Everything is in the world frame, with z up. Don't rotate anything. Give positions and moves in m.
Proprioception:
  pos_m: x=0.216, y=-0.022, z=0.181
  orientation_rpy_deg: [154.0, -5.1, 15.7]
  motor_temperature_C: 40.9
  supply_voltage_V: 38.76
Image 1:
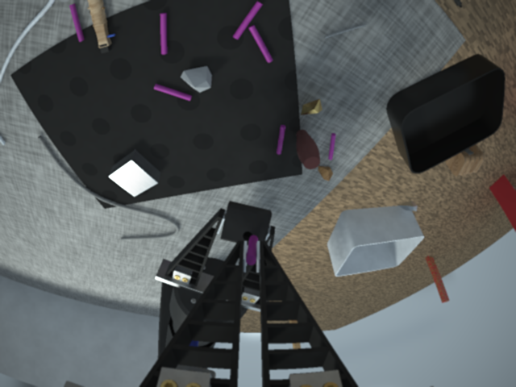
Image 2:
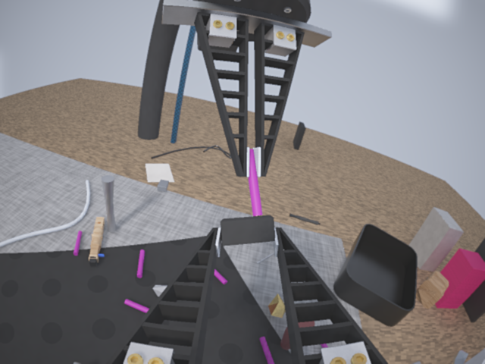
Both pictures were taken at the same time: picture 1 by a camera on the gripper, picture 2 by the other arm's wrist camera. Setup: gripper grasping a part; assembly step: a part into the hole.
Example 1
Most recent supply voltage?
38.76 V
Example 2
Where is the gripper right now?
x=0.216, y=-0.022, z=0.181
